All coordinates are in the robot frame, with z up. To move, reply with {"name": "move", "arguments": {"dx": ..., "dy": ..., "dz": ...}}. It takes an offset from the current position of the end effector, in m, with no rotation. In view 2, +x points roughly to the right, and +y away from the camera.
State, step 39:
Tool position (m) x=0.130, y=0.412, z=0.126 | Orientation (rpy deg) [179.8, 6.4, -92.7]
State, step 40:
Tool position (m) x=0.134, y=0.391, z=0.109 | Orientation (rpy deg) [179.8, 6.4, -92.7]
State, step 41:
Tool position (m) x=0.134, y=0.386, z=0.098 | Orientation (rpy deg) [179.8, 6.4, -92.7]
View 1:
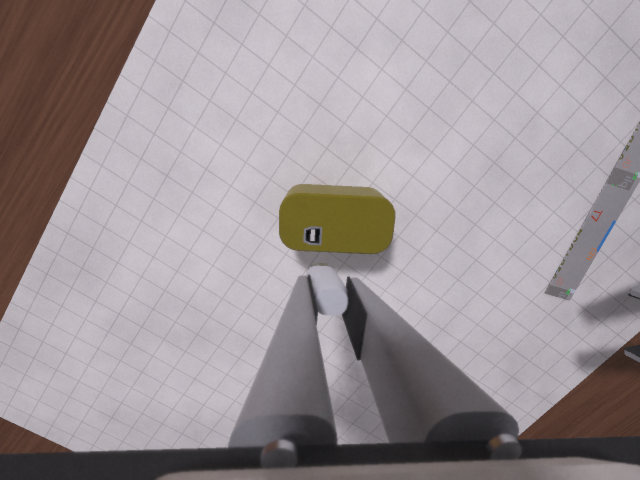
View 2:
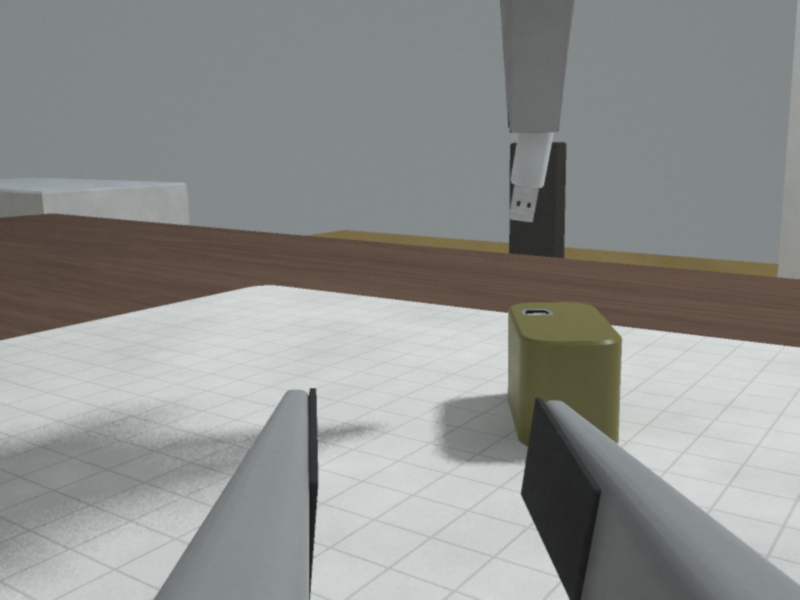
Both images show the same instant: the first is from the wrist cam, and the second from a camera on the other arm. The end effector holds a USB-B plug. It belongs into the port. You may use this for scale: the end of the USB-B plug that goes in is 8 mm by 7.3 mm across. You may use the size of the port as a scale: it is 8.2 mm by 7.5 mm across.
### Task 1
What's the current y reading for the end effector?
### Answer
0.386 m
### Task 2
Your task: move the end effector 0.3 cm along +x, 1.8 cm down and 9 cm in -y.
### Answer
{"name": "move", "arguments": {"dx": 0.003, "dy": -0.090, "dz": -0.018}}
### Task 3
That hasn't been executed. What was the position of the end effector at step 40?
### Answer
x=0.134, y=0.391, z=0.109
